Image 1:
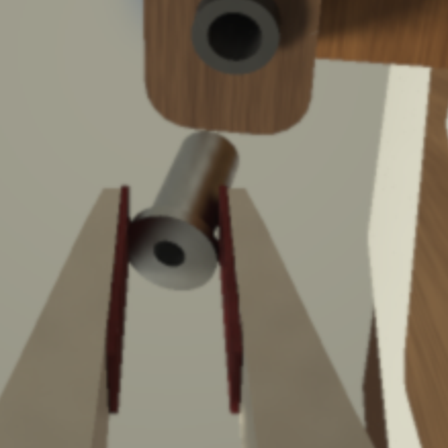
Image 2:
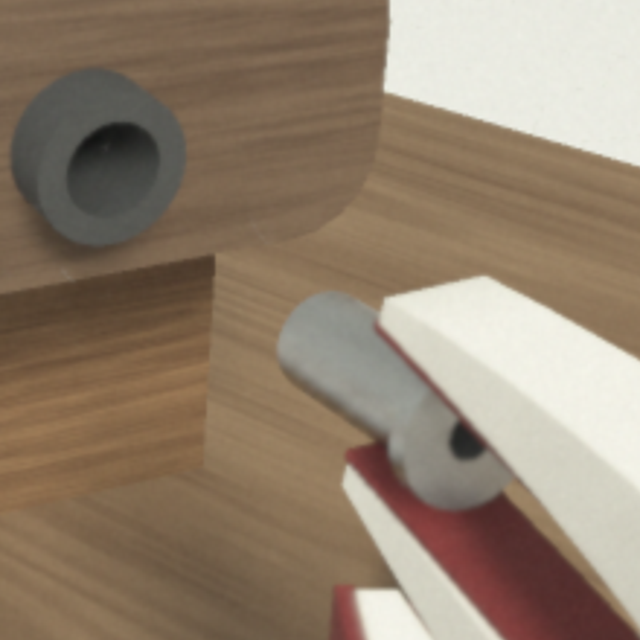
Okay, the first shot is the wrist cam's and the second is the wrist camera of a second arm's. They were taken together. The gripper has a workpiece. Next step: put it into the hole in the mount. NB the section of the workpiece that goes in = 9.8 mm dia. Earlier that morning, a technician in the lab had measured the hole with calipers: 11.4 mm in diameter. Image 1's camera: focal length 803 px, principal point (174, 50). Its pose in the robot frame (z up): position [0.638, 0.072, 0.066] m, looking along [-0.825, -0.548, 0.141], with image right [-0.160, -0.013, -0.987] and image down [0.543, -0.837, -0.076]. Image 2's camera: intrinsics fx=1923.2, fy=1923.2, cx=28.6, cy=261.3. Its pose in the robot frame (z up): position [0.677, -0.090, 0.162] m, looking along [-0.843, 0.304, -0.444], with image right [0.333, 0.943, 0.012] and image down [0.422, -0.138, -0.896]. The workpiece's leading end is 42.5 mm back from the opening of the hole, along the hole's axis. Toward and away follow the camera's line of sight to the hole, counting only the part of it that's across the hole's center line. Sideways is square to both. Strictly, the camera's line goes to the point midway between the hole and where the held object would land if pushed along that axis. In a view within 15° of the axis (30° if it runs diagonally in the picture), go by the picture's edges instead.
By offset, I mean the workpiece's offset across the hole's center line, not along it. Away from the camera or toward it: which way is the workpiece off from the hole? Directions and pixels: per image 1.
toward
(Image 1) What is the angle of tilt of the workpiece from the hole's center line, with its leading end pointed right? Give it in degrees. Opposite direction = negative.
7
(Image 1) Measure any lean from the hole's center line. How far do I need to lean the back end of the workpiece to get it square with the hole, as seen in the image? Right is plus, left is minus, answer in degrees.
7°
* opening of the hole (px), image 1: (234, 36)
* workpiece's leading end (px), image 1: (209, 156)
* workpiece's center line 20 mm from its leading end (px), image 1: (174, 240)
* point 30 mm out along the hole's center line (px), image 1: (218, 118)
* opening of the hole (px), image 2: (113, 170)
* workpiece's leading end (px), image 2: (323, 341)
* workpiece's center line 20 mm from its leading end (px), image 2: (452, 423)
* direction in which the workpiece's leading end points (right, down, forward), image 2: [-0.40, -0.30, 0.87]
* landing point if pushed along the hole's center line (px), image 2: (121, 169)
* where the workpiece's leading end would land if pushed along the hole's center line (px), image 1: (234, 32)
